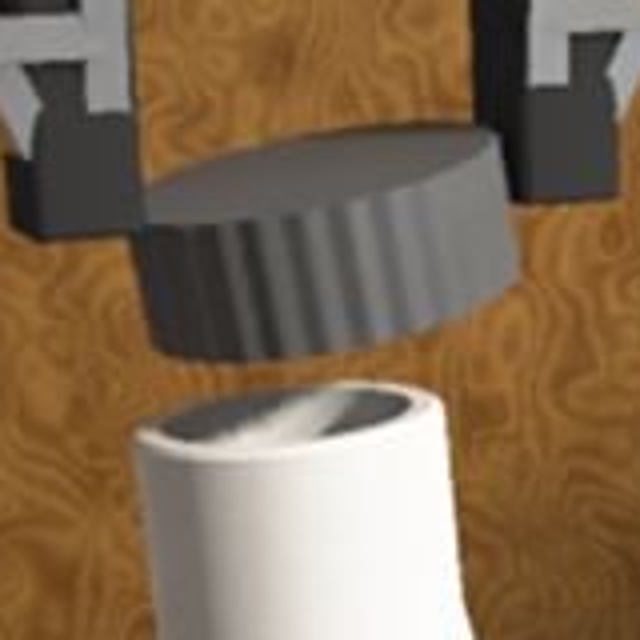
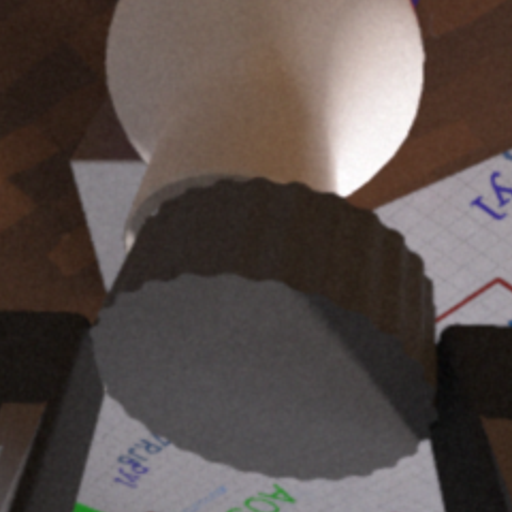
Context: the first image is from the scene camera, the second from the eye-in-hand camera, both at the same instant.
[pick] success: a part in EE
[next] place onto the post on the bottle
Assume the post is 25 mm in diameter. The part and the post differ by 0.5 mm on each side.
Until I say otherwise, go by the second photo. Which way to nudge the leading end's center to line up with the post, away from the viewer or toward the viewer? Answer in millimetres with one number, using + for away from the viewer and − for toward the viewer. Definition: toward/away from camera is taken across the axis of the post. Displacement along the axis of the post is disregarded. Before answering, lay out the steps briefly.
The second photo: leading end at (277, 295), post at (230, 258)
The first photo: leading end at (334, 304), post at (286, 415)
Let g be the gap along the axis, d the offset away from the second photo's camera, and s the offset to the right in the second photo
s ≈ 5.5 mm
In the second photo it looks 2.8 mm out along the axis: 0.71 g + 0.7 d - 0.04 s = 2.8
In the first photo it looks 8.5 mm out along the axis: 0.98 g - 0.2 d + 0.03 s = 8.5
Solving: g = 7.8 mm, d = -3.6 mm
Answer: 3.6
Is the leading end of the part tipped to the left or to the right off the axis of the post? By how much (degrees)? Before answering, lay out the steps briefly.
Leading end at (277, 295)
10 mm back along its center line: (257, 382)
If it were straight, that would be at (269, 381)
The difference has a component of 11.8 px to the left
At about 11.4 px/mm, that's 11.8 / 11.4 = 1.0 mm
Its tail end leans asin(1.0 / 10) = 6° that way, so its leading end points to the right
Answer: right, 6°
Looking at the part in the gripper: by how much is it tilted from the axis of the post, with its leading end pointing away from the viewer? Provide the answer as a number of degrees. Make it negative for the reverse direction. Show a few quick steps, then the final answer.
Leading end at (277, 295)
10 mm back along its center line: (257, 382)
If it were straight, that would be at (269, 381)
The difference has a component of 4.1 px away from the viewer
At about 6.85 px/mm, that's 4.1 / 6.85 = 0.6 mm
Its tail end leans asin(0.6 / 10) = 3° that way, so its leading end points toward the viewer
Answer: -3
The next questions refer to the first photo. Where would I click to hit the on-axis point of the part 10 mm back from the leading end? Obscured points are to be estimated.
(310, 182)
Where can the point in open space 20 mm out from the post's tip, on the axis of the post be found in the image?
(258, 164)
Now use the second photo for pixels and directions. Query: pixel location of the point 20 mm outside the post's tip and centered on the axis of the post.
(201, 418)
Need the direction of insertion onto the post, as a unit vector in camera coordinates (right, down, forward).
[0.09, -0.59, 0.80]
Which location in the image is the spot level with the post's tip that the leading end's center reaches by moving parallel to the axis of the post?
(282, 242)
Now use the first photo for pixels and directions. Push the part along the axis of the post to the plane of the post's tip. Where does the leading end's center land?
(344, 398)
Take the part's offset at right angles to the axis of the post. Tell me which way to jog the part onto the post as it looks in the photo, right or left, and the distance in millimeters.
Left, 4.8 millimeters
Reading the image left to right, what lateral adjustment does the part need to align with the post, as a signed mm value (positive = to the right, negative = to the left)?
-4.8 mm
